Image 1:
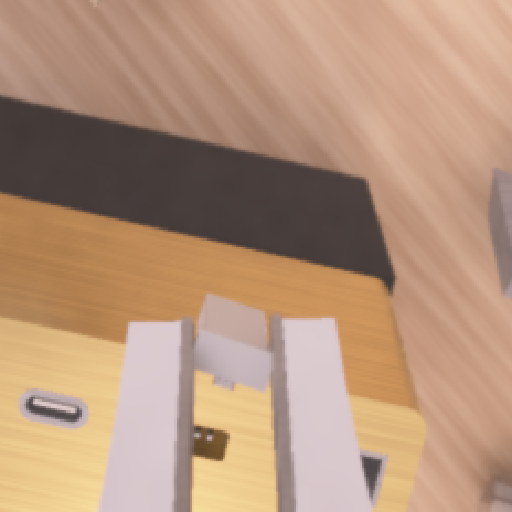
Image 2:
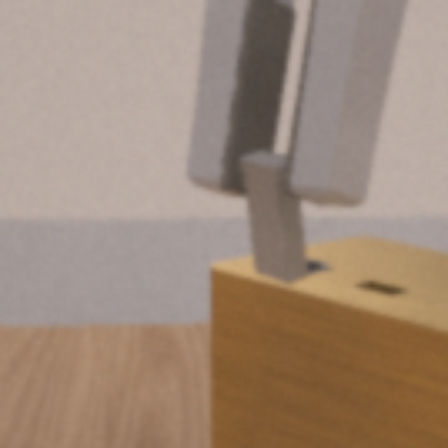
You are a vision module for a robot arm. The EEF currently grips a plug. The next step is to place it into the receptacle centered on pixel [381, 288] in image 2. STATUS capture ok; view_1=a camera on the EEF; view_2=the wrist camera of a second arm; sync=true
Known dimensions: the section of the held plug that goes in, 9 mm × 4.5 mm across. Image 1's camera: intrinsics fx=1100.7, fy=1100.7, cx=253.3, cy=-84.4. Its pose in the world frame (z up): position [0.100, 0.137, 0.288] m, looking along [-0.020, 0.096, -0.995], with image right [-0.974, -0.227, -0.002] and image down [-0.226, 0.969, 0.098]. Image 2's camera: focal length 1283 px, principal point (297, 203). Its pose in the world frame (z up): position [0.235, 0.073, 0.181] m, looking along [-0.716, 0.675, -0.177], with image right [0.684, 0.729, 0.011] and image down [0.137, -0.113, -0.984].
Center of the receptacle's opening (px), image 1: (196, 440)
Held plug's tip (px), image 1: (231, 316)
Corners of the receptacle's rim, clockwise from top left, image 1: (170, 418), (230, 432), (223, 462), (162, 449)
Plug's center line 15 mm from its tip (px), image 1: (232, 349)
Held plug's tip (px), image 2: (281, 274)
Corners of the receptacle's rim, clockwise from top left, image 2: (351, 285), (371, 280), (411, 290), (391, 295)
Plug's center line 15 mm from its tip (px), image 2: (271, 186)
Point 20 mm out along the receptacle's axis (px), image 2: (383, 175)
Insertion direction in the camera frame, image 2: [-0.01, 0.98, 0.18]
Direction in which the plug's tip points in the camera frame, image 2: [0.11, 0.95, 0.30]
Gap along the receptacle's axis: 5.9 mm
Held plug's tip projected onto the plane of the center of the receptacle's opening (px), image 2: (281, 310)
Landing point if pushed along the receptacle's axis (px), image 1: (232, 298)

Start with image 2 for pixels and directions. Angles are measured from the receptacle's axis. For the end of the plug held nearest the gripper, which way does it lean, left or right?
left

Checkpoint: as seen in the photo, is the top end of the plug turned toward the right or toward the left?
left

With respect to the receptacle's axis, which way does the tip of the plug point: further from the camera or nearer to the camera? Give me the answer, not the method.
Further

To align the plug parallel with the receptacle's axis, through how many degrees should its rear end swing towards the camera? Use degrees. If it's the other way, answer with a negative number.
-7

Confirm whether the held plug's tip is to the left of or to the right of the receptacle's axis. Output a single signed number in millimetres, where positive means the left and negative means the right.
16.7

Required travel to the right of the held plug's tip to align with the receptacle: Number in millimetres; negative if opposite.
16.7

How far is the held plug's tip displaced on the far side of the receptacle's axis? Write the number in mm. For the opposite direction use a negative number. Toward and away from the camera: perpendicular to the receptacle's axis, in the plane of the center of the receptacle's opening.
-16.4

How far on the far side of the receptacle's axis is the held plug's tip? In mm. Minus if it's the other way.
-16.4

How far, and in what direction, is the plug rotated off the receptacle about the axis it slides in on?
5 degrees clockwise

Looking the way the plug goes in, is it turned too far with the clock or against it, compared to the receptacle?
With it

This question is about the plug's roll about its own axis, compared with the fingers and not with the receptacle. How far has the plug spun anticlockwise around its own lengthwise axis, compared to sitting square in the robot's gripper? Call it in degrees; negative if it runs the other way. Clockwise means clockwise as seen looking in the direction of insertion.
-19

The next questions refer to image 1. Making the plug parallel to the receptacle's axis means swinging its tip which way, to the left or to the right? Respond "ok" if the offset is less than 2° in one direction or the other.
ok

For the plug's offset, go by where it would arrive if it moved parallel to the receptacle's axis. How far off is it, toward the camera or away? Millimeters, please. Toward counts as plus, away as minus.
+23.1 mm
